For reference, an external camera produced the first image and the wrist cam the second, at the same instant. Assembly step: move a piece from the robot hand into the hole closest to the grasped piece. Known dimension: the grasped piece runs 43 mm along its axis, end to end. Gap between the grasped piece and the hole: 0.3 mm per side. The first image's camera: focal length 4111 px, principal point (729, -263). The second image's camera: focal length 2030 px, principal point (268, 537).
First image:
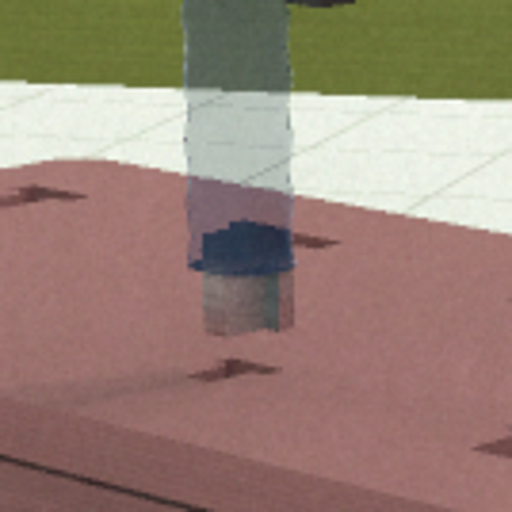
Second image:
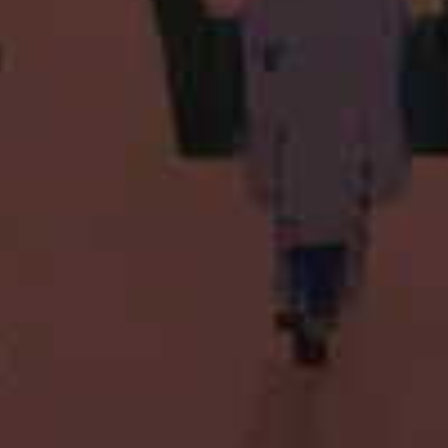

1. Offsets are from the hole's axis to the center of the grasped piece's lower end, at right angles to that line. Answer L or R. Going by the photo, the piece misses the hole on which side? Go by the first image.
R
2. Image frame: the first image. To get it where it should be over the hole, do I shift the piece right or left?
left
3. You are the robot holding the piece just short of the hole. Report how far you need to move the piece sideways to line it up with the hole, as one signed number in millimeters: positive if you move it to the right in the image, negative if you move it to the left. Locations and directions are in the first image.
-1.2 mm
